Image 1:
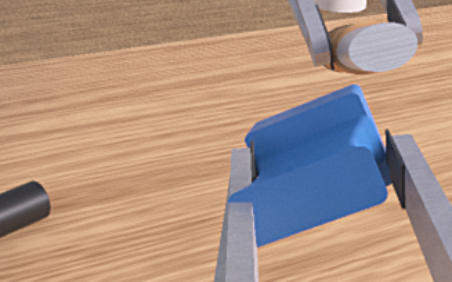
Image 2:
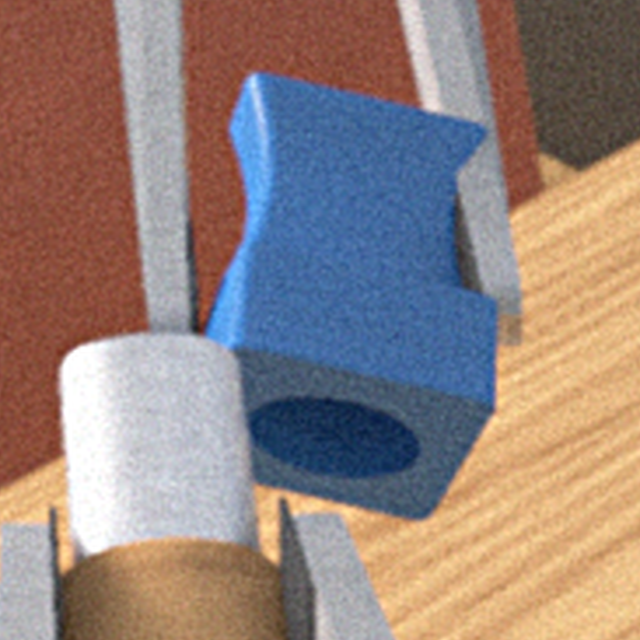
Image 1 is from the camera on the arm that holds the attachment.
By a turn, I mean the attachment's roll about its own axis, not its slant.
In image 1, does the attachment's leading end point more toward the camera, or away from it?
away
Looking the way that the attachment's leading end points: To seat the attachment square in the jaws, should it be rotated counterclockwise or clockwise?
clockwise
